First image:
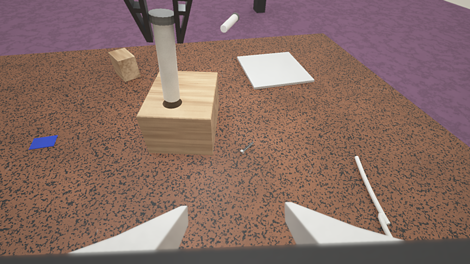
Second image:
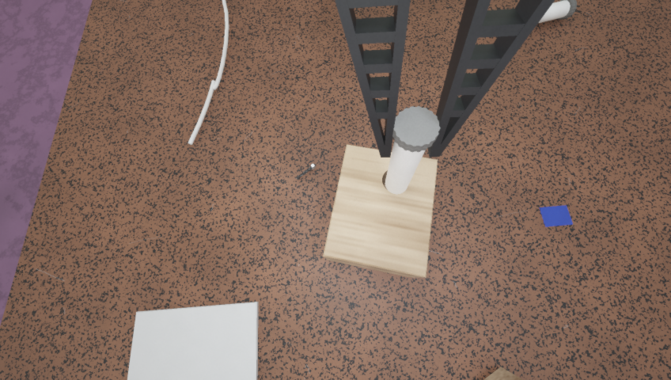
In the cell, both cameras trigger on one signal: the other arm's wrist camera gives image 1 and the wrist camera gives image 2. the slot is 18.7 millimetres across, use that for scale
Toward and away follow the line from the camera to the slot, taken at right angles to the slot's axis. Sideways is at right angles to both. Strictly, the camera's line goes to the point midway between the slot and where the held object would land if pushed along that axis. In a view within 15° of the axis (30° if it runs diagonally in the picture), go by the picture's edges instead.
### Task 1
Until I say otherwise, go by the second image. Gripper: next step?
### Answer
Tilt the grasped tube's top 3° right, pivoting on its tip. Move the grasped tube 0.0018 m left and 0.0031 m away from the camera. Then slide it straight in.
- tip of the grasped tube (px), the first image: [171, 98]
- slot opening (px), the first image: [172, 102]
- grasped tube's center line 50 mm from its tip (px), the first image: [166, 48]
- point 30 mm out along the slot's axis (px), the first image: [166, 75]
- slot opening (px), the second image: [395, 180]
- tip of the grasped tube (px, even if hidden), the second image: [396, 183]
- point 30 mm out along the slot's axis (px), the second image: [403, 163]
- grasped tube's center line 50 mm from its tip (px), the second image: [406, 153]
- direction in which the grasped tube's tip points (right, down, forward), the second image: [0.10, 0.30, 0.95]
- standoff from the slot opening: 0.0028 m
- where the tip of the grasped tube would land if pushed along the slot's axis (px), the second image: [395, 185]
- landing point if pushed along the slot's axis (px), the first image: [172, 100]
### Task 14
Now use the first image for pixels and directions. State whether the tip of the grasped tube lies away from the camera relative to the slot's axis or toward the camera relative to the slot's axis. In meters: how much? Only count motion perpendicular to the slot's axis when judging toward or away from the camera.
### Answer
away, 0.0036 m
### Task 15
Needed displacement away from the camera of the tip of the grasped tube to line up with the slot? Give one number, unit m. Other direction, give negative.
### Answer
-0.0036
